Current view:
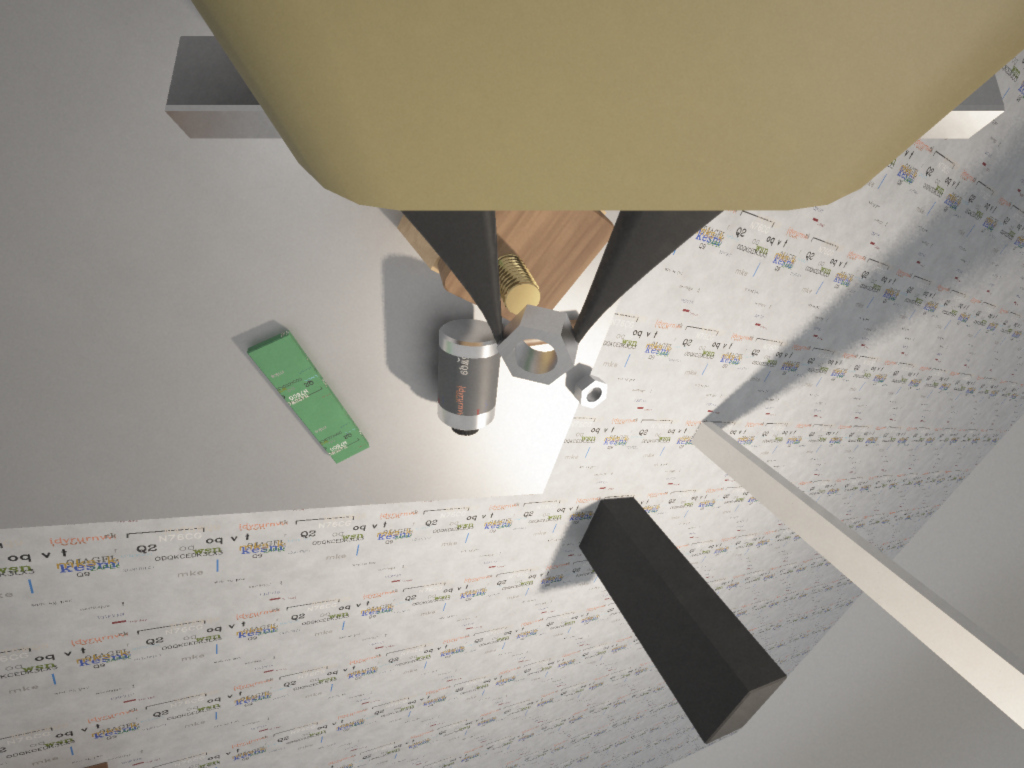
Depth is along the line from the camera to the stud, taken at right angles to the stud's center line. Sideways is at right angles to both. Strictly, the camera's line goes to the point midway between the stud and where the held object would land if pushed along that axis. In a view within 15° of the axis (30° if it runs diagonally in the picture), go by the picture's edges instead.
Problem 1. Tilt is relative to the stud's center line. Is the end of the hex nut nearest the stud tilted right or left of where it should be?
right

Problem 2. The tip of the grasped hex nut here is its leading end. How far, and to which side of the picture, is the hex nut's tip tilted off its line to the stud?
26° to the right

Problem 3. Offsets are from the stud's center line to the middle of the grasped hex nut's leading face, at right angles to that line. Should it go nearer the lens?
Yes

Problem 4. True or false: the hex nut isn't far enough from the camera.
False

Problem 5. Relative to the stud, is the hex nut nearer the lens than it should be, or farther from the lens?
Farther
